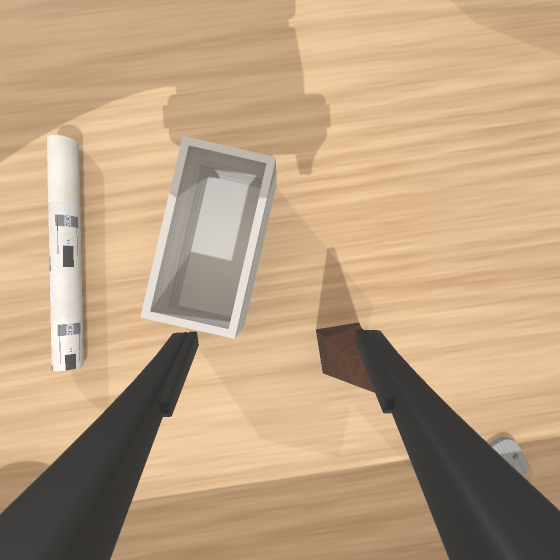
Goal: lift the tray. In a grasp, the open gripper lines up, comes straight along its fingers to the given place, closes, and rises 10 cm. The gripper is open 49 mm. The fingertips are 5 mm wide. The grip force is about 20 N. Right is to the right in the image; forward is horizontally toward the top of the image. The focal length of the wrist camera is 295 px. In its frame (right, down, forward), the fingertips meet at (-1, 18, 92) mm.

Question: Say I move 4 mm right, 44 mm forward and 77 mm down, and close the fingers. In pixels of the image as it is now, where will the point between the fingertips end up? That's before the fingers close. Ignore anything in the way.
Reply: (283, 235)

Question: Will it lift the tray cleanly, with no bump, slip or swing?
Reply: Yes

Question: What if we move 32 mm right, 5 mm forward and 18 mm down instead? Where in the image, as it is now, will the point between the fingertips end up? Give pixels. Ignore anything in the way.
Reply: (363, 315)

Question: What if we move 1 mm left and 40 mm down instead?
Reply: (275, 320)
